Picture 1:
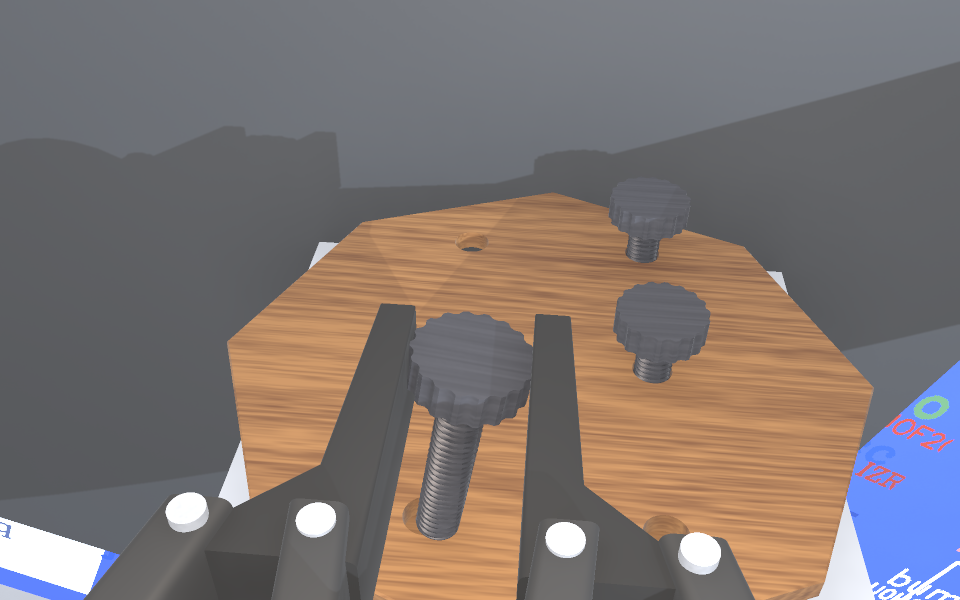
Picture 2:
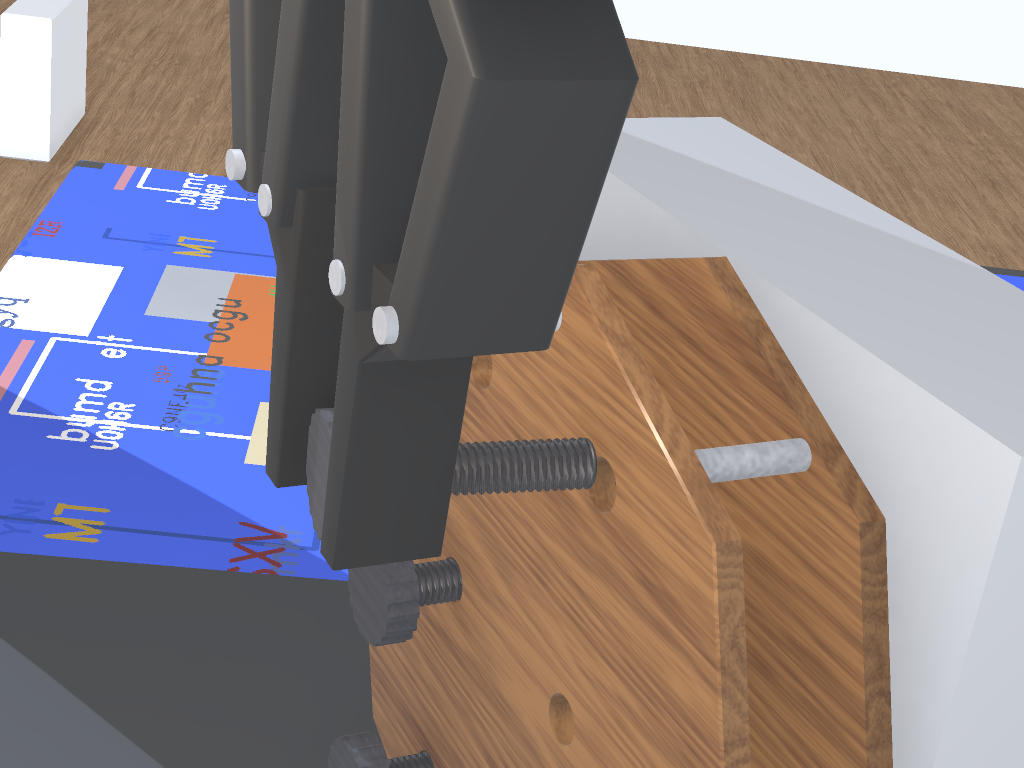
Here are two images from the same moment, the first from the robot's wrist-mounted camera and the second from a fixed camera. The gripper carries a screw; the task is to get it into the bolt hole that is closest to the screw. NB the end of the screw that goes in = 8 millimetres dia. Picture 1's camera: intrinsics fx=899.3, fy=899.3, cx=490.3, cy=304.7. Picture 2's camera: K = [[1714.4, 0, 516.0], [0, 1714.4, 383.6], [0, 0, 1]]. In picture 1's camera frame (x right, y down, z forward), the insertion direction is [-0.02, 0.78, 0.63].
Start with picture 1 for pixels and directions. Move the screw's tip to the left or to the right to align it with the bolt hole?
Left
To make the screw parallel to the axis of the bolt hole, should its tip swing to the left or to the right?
Right
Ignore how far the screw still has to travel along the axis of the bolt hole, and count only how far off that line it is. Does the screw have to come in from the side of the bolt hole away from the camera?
No
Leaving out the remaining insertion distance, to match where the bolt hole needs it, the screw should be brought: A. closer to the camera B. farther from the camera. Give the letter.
B
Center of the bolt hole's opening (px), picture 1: x=426, y=515
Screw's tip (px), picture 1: x=437, y=522
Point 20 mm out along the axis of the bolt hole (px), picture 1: x=423, y=440
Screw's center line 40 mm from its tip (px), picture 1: x=472, y=358
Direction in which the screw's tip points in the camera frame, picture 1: [-0.17, 0.77, 0.62]
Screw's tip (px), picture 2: x=588, y=463
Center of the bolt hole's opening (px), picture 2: x=601, y=484
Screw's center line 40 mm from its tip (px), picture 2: x=327, y=475
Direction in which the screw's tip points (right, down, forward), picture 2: [0.95, -0.03, 0.32]
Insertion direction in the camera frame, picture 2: [0.89, -0.08, 0.45]
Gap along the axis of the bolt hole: 2 mm
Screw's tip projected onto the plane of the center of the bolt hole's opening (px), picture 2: x=597, y=462
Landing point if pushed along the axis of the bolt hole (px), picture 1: x=437, y=528
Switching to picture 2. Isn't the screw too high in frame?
Yes
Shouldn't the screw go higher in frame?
No
